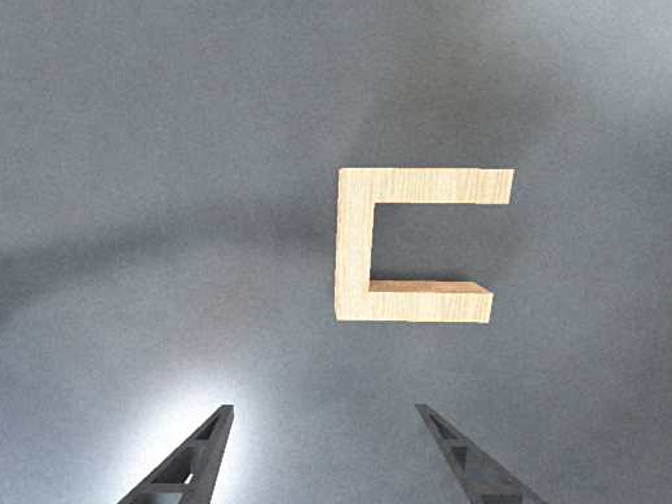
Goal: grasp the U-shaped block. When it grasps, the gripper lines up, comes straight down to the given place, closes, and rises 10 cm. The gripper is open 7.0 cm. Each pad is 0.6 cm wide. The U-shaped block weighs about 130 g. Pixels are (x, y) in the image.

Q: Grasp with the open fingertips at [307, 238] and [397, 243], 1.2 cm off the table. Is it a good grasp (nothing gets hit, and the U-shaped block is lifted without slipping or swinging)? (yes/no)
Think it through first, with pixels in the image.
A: Way in: clear.
The fingers overlap it by 2.1 cm from their tips.
Width at the pads: 2.2 cm
Once gripped, the pads press on it head-on.
Weight: about 130 g
Center of mass: [399, 245], 3.7 cm horizontally from the middle of where it's gripped
The pads can hold that.
Answer: yes
